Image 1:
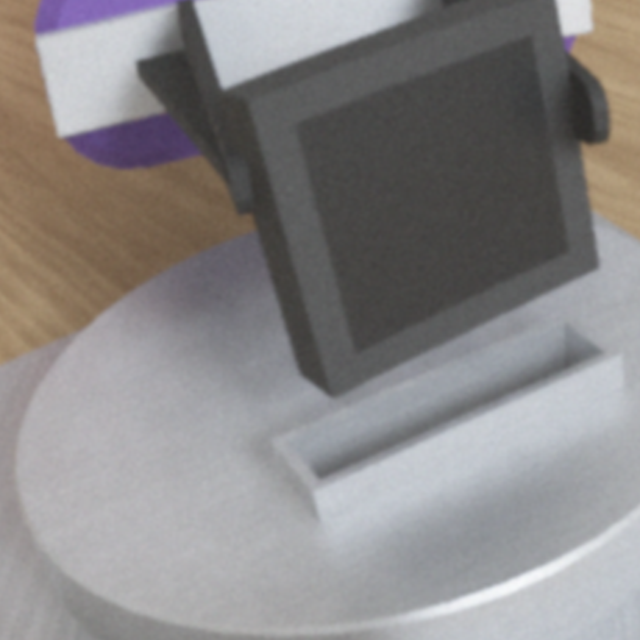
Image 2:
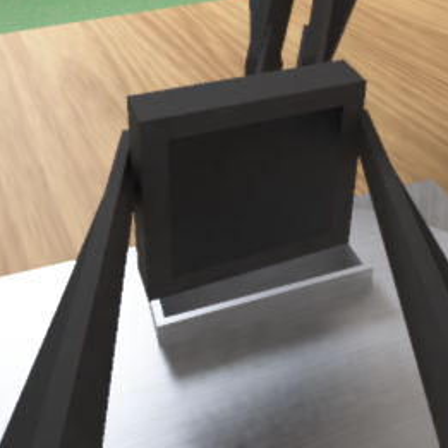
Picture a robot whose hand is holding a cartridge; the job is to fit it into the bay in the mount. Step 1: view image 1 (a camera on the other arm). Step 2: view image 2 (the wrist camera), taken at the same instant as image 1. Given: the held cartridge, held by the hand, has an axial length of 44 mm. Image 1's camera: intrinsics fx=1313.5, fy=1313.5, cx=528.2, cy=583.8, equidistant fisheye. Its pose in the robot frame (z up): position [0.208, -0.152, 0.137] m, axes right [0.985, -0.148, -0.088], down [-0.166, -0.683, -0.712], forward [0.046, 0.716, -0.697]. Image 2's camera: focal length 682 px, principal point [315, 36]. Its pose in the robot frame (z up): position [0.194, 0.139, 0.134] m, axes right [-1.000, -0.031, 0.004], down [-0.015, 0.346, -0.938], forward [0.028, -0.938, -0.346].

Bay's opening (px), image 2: [261, 274]
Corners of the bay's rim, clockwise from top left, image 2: [155, 285], [344, 237], [363, 264], [164, 318]
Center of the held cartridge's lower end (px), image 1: [454, 319]
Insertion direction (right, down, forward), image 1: [0.09, 0.71, 0.70]

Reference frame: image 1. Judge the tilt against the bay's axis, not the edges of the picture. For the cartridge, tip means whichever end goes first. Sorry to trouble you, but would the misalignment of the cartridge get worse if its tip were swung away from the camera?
No

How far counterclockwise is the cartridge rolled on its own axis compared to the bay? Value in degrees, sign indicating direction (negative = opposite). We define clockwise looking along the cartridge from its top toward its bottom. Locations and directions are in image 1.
+4

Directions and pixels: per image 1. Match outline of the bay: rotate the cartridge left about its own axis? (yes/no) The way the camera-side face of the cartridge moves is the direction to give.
Yes

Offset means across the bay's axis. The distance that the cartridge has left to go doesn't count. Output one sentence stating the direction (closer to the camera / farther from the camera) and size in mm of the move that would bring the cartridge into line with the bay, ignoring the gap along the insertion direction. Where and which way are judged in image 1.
Move it 5.3 mm closer to the camera.

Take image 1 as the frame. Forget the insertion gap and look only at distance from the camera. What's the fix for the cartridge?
Move it toward the camera.

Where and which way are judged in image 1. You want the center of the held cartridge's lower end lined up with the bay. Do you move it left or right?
Left
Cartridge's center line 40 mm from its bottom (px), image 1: [397, 63]
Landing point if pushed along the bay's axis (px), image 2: [248, 289]
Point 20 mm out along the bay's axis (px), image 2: [259, 203]
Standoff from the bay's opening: 9.5 mm
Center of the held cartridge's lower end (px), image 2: [246, 255]

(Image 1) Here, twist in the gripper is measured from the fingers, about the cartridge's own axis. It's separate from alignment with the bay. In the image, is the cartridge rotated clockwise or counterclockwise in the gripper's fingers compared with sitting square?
counterclockwise

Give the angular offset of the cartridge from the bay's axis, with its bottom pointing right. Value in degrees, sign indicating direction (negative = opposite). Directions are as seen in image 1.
+4

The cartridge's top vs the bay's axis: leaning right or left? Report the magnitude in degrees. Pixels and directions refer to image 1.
Left, 4°
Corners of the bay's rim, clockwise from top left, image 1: [286, 441], [563, 321], [605, 352], [319, 480]
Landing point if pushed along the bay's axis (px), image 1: [461, 372]
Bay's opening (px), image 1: [448, 395]
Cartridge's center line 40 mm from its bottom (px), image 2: [251, 104]

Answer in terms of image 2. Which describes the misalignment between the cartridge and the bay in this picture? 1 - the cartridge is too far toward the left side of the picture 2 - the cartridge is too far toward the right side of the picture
1

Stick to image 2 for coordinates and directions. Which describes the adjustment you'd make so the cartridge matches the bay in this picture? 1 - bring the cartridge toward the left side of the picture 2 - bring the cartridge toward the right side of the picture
2

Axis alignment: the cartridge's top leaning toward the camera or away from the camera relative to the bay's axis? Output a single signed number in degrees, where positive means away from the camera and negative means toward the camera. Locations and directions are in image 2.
-6

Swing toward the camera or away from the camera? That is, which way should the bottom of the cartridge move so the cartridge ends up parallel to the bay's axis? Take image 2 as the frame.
Toward
